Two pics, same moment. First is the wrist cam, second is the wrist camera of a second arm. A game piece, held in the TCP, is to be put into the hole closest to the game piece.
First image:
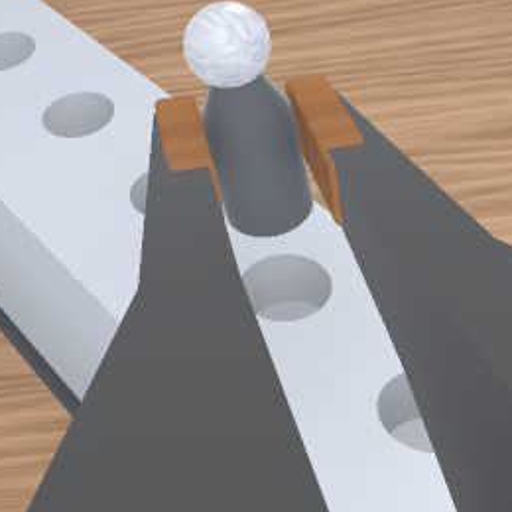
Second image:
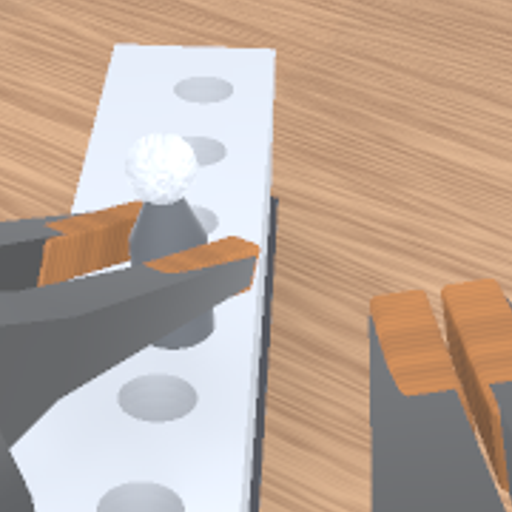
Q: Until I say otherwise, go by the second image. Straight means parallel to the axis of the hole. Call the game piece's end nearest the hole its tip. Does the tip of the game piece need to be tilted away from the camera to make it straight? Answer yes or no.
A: yes

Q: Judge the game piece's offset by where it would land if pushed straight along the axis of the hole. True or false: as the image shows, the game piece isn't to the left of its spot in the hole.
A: True

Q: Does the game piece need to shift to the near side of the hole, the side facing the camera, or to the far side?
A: near

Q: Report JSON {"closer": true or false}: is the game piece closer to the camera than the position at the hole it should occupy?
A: {"closer": false}

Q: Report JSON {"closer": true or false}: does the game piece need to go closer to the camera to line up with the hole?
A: {"closer": true}

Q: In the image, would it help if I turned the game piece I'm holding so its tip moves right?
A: No

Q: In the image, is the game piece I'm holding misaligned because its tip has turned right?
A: Yes
